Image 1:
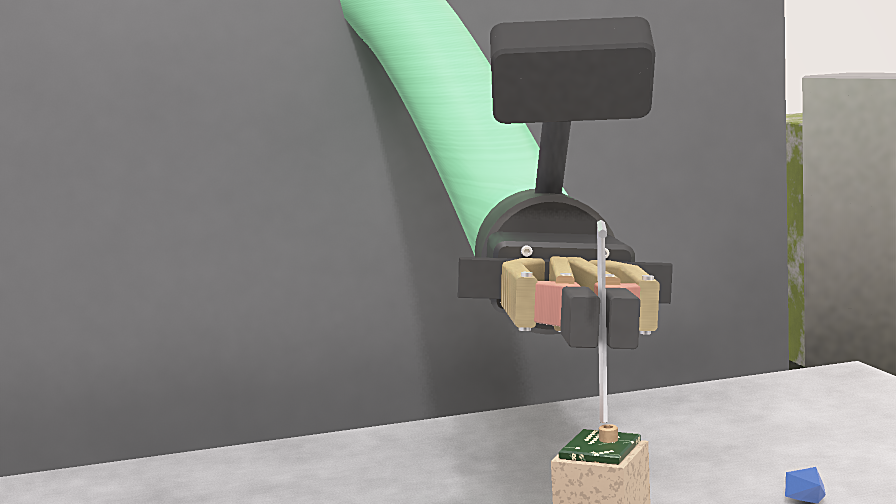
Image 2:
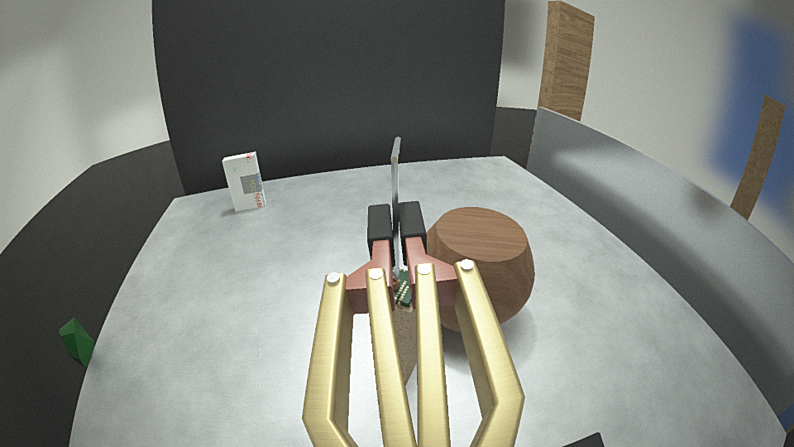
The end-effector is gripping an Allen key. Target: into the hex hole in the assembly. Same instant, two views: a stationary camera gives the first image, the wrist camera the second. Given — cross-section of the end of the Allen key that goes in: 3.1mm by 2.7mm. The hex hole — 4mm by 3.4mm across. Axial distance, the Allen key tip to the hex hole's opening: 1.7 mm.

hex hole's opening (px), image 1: [608, 426]
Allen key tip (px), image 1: [603, 421]
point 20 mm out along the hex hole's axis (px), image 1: [606, 372]
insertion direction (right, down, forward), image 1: [0.06, 0.98, 0.17]
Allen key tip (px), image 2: [396, 278]
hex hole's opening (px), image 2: [393, 279]
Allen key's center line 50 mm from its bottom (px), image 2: [395, 200]
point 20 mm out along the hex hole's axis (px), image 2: [394, 252]
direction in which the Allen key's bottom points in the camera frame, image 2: [0.01, 0.82, 0.58]
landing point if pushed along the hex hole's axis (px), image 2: [396, 280]
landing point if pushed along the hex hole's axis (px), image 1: [603, 426]
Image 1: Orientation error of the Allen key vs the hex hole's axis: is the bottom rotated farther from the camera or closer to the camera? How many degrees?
closer, 1.6 degrees
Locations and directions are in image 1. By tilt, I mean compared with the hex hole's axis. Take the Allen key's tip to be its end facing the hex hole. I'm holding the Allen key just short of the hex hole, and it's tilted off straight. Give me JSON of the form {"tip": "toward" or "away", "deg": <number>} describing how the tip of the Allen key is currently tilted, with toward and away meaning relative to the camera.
{"tip": "toward", "deg": 1.6}
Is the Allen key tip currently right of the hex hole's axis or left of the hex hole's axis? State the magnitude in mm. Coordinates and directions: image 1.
left, 2 mm
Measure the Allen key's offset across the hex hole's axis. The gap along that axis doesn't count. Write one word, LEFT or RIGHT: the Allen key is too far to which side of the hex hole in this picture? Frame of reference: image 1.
LEFT
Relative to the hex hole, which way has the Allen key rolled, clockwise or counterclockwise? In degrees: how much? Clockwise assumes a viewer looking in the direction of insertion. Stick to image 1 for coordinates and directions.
Can't tell exactly from this view: somewhere between 12.0 degrees clockwise and 41.0 degrees counterclockwise. A closer look or another angle would help.
